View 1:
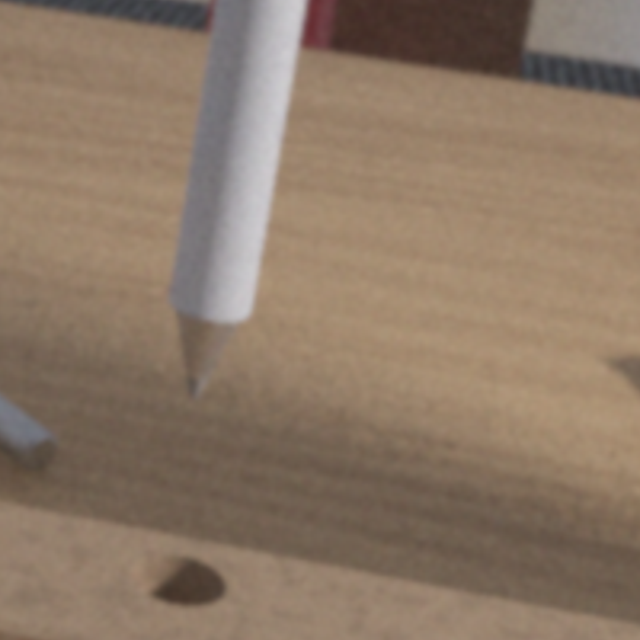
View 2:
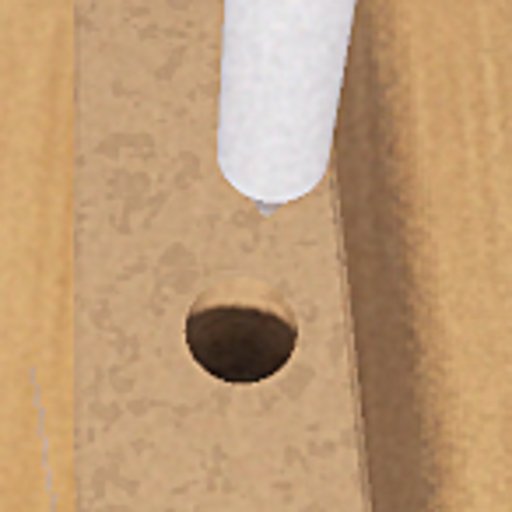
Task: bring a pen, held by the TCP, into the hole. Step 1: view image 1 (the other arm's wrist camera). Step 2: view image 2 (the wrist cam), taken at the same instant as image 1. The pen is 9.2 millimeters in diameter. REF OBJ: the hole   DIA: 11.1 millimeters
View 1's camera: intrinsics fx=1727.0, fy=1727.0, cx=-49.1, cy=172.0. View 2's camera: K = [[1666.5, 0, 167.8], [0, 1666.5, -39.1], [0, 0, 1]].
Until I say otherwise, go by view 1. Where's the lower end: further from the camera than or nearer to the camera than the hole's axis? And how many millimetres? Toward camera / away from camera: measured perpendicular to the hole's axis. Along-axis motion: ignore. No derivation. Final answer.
further, 2.1 mm
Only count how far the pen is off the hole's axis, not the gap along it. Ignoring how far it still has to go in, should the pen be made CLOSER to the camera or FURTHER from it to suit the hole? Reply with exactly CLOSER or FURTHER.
CLOSER
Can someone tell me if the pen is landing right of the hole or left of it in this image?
It's landing left of it.
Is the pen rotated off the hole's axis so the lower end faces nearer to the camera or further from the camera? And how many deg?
nearer, 1.3 deg
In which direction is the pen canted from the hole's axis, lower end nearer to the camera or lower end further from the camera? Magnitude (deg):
nearer, 1.3 deg
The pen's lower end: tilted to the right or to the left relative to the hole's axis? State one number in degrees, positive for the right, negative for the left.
-1.0
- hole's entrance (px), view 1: [179, 579]
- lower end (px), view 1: [193, 396]
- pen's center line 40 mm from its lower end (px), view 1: [250, 57]
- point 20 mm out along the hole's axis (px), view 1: [202, 426]
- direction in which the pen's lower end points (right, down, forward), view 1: [-0.11, 0.95, 0.30]
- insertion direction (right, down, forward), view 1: [-0.09, 0.95, 0.31]
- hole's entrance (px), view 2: [241, 329]
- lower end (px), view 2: [266, 211]
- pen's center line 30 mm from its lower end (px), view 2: [286, 30]
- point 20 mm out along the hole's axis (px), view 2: [243, 240]
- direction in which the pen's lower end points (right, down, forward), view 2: [0.00, 0.56, 0.83]
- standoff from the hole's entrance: 22.4 mm
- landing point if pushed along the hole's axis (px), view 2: [261, 314]
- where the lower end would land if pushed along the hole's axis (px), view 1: [168, 568]
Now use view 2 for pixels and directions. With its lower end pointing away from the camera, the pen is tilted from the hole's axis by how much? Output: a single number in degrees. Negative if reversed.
0.9
